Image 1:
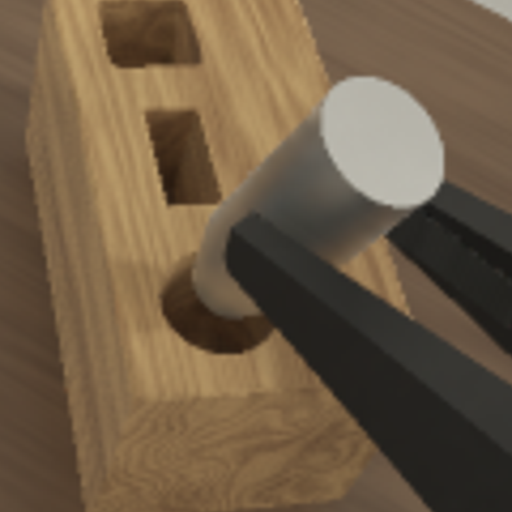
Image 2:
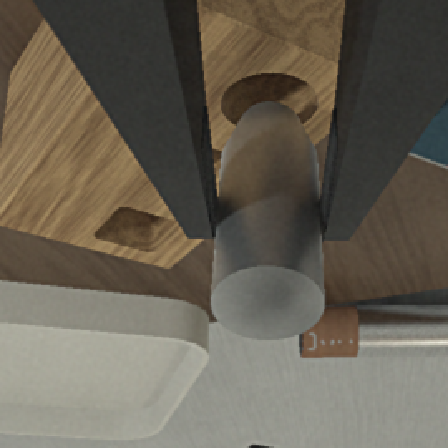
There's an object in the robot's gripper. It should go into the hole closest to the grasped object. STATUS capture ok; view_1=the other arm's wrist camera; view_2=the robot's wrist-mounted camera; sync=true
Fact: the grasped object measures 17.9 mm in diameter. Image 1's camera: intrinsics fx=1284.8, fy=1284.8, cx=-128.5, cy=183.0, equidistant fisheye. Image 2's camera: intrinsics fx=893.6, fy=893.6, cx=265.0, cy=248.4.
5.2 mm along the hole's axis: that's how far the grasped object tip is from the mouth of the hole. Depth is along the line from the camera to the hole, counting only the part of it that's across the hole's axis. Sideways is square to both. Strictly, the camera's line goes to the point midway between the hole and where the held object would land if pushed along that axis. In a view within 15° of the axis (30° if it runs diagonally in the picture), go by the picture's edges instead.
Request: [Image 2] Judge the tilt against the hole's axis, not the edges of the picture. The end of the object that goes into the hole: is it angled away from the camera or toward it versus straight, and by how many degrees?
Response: Away from the camera, 16°
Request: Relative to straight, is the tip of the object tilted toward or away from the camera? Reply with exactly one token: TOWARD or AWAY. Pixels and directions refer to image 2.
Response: AWAY
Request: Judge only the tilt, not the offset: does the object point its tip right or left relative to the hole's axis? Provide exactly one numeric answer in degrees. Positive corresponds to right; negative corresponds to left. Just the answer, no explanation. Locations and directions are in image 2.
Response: +2
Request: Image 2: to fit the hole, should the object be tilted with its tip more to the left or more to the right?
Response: left
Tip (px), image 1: (227, 281)
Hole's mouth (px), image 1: (219, 300)
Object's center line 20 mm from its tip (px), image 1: (289, 226)
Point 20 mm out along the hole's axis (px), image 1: (250, 223)
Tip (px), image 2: (269, 125)
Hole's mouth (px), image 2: (269, 104)
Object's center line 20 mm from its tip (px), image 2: (269, 195)
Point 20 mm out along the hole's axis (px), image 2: (272, 191)
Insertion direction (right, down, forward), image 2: [-0.03, -0.88, 0.48]
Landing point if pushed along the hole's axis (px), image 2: (269, 104)
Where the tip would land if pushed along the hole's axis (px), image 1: (219, 300)
